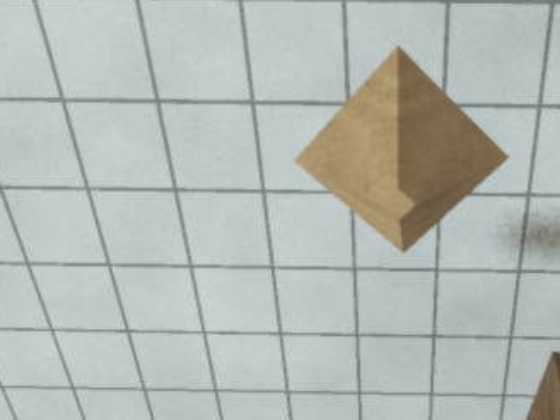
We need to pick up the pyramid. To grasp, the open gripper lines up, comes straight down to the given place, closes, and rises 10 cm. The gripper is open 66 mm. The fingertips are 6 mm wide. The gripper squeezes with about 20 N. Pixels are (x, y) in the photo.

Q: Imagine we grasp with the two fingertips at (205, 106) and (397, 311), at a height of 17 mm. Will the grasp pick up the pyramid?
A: No.
